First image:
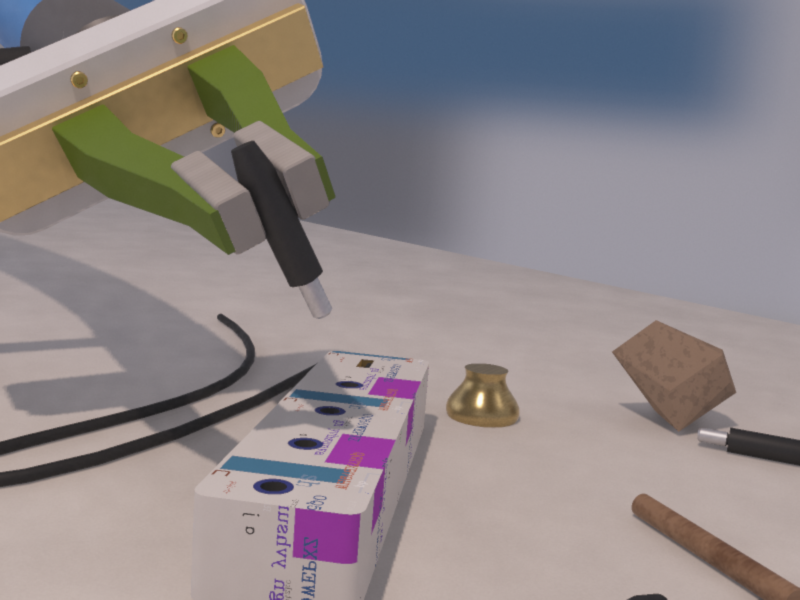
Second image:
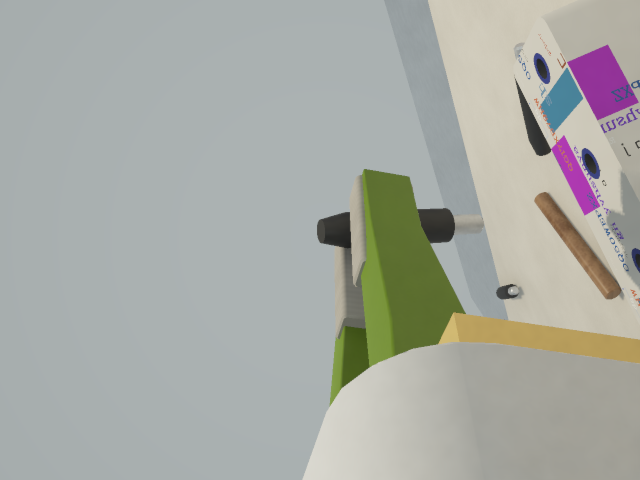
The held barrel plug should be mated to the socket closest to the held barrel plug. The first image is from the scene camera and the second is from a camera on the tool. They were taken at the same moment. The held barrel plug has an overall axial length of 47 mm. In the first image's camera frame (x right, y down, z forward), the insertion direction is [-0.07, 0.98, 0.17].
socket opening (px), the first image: (305, 443)
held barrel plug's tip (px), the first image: (323, 314)
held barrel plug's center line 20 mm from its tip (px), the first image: (291, 246)
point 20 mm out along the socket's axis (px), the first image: (309, 369)
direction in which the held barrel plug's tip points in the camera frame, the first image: [0.38, 0.85, 0.36]
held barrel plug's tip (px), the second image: (480, 223)
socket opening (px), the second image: (590, 163)
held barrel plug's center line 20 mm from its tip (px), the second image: (416, 226)
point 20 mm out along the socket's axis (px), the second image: (523, 192)
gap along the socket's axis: 3.40 cm
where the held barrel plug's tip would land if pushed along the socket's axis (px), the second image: (593, 175)
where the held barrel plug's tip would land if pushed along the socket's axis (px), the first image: (316, 441)
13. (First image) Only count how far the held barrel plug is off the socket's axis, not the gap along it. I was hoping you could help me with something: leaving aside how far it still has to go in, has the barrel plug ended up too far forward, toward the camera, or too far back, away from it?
back
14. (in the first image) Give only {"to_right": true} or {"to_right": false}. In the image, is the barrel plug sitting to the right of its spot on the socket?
{"to_right": true}
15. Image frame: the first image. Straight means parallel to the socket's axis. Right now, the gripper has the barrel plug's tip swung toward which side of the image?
Right
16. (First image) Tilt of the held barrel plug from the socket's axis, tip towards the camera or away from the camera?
away
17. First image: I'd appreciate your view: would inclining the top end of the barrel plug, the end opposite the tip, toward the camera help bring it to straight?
No
